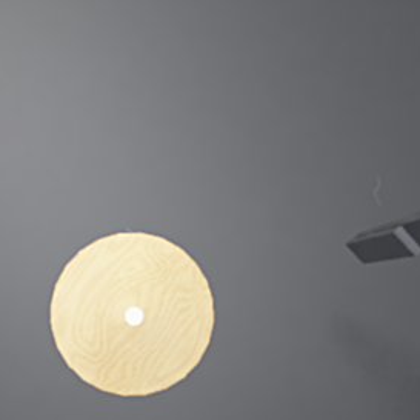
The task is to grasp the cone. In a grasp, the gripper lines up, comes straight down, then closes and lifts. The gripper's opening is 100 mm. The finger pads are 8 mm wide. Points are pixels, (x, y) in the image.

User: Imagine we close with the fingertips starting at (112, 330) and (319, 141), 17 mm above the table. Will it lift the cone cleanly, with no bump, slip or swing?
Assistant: No
